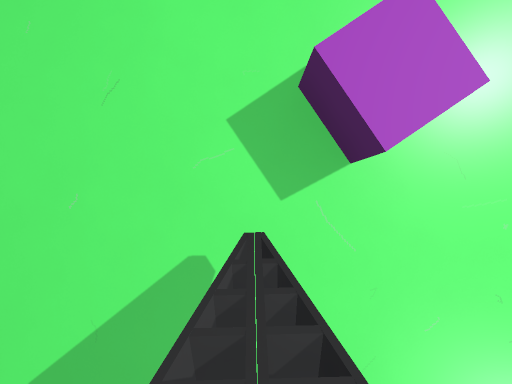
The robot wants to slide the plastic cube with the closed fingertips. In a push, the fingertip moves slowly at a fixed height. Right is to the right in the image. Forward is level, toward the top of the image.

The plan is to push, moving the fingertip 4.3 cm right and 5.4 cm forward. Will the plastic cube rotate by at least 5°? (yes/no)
no

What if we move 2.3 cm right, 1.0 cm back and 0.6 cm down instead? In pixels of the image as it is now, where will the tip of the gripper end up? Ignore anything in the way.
(309, 267)
